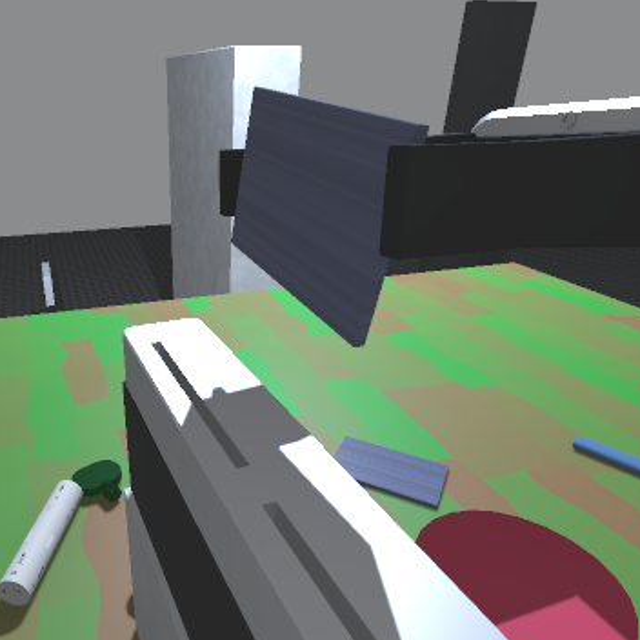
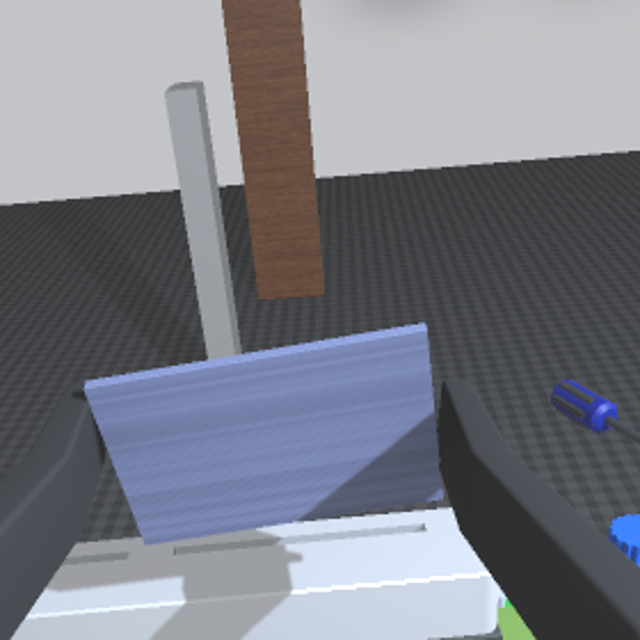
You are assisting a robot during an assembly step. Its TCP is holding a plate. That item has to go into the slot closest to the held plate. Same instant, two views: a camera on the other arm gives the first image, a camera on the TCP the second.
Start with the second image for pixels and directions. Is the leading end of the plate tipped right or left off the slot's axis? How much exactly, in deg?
right, 5 degrees

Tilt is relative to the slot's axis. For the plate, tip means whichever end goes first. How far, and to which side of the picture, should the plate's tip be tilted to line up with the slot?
5° to the left

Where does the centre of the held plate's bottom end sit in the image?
(292, 519)

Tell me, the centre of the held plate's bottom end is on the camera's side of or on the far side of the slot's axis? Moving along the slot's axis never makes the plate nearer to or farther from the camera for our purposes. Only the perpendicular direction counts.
camera's side

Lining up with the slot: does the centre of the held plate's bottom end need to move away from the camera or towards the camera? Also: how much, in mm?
away, 26.8 mm

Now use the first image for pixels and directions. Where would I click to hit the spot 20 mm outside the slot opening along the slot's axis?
(189, 324)

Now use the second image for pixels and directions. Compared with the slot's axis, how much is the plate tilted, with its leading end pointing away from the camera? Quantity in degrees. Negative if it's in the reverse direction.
+6

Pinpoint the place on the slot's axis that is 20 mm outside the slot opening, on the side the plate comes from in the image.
(292, 478)

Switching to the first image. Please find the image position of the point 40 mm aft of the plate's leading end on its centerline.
(318, 122)

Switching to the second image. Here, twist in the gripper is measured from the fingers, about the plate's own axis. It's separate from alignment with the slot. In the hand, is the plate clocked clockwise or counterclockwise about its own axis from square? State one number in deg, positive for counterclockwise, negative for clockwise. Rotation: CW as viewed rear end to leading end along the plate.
0

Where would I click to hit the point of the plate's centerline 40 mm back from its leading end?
(256, 373)

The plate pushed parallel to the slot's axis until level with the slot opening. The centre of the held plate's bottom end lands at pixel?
(303, 608)

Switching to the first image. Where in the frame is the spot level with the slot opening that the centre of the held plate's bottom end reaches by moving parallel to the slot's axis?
(278, 375)

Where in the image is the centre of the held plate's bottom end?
(284, 285)

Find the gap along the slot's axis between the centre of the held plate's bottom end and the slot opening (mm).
27.1 mm

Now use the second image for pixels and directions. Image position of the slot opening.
(299, 539)

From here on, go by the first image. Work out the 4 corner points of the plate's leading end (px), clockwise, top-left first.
(230, 243), (239, 243), (363, 346), (352, 347)

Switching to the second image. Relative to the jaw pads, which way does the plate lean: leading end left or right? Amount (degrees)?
right, 11 degrees

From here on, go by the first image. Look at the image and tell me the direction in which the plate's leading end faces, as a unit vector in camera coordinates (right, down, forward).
[-0.11, 0.87, 0.49]

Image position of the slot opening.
(190, 392)

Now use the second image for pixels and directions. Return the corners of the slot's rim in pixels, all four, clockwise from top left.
(174, 547), (424, 523), (426, 531), (172, 555)

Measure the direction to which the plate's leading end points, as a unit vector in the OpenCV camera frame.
[0.17, 0.80, 0.57]
